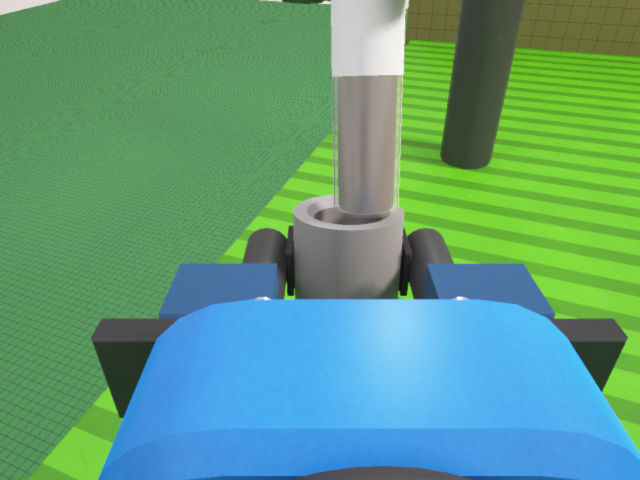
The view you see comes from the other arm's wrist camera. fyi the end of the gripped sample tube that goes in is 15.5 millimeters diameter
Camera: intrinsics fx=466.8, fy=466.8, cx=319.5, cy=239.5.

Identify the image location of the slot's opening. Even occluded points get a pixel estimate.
(348, 210)
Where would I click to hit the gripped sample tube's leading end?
(365, 210)
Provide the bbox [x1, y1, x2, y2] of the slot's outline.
[314, 199, 383, 222]
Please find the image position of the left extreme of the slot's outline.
(314, 209)
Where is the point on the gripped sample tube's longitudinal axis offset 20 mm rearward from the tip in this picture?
(366, 125)
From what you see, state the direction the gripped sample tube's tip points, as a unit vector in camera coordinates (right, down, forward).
[0.02, 0.95, 0.31]
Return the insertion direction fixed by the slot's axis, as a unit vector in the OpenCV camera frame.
[0.00, 0.92, 0.38]
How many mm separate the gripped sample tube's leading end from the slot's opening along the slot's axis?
1.5 mm
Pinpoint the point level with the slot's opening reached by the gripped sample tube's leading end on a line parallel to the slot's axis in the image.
(365, 216)
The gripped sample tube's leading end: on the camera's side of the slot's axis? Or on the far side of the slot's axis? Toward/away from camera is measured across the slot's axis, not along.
Camera's side
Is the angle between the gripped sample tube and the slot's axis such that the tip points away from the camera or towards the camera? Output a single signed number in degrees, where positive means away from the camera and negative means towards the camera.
-4
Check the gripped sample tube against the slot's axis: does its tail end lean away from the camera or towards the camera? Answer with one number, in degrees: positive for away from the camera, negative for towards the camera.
4
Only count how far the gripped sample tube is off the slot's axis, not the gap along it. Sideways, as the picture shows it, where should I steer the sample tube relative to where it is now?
Further left
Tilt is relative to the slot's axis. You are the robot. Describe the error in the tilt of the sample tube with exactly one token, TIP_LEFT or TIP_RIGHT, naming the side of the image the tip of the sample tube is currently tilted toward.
TIP_RIGHT
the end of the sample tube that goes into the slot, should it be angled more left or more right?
left
